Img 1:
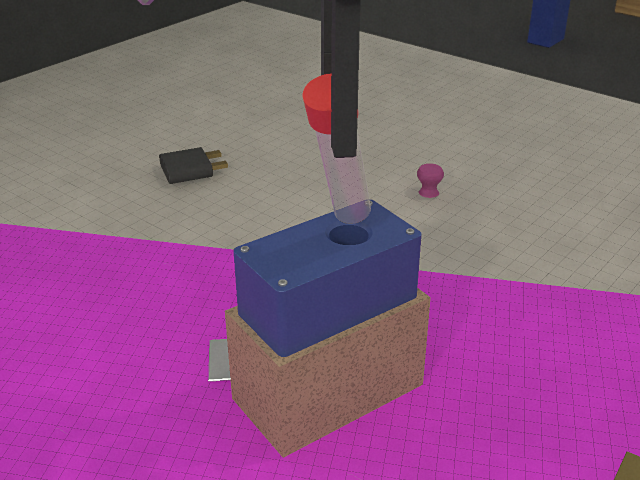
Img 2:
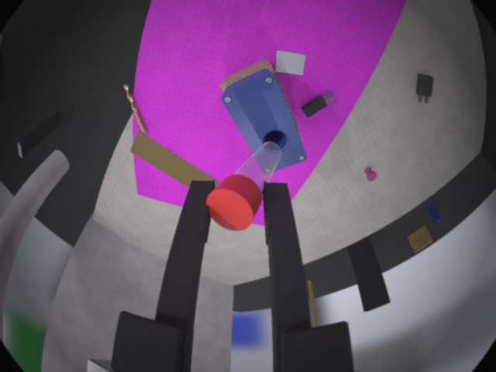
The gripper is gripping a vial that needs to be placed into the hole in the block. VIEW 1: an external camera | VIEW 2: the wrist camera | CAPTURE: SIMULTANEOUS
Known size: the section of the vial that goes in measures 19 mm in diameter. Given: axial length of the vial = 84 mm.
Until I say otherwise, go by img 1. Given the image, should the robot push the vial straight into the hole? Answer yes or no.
No. Swing the vial's back end 8° right and 21° away from the camera, pivoting on its leading end. Move the vial 2 mm left and 6 mm away from the camera. Then guide it straight in.
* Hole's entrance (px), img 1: (348, 232)
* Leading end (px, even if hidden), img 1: (352, 210)
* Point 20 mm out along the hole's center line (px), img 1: (349, 199)
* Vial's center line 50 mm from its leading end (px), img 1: (339, 144)
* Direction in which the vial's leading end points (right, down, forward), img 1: [0.16, 0.59, 0.80]
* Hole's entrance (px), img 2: (275, 142)
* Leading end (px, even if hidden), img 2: (270, 152)
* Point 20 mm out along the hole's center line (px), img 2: (278, 153)
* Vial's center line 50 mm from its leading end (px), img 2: (252, 178)
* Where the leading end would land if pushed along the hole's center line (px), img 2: (268, 142)
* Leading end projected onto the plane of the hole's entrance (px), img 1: (352, 238)
